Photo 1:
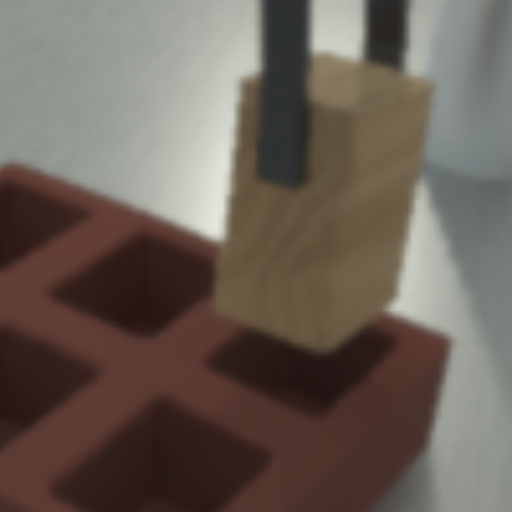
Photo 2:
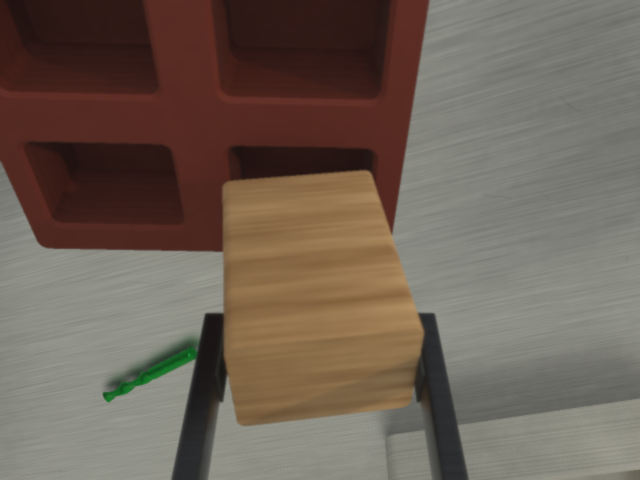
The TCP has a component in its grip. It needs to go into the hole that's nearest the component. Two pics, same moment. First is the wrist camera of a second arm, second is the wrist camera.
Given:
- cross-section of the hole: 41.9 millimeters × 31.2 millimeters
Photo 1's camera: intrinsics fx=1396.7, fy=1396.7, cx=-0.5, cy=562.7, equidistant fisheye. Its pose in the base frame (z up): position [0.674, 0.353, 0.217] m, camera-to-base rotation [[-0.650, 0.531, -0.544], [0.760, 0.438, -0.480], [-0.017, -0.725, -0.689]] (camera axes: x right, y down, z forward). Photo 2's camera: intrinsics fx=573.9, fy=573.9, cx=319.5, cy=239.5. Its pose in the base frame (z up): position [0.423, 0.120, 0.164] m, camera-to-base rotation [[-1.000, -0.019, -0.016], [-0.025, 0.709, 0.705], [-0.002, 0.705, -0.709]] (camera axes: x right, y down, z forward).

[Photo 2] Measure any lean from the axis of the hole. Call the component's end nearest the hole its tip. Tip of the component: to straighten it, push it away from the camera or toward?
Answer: Toward
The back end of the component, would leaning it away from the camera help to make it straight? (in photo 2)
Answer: Yes
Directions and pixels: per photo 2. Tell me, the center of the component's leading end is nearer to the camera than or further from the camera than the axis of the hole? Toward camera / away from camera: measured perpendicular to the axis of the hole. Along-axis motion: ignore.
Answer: nearer
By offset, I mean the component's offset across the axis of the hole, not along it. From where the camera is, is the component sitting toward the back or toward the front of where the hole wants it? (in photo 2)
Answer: front
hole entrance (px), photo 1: x=306, y=349
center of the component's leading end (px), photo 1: x=308, y=304
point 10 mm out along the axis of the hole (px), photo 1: x=311, y=314
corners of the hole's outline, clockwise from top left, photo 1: x=202, y=363, x=295, y=290, x=404, y=337, x=318, y=417
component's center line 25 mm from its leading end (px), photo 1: x=323, y=204
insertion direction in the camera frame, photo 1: [0.02, 0.72, 0.69]
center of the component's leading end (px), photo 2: x=299, y=217
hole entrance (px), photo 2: x=300, y=192
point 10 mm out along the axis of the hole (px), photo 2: x=299, y=215
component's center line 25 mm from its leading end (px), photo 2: x=309, y=281
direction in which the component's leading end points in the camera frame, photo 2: [-0.13, -0.67, 0.73]
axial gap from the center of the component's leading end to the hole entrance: 12.4 mm
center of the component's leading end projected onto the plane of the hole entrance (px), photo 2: x=300, y=189
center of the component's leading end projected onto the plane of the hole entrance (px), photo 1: x=302, y=348
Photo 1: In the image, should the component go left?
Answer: No
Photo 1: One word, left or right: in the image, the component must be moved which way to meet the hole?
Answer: right
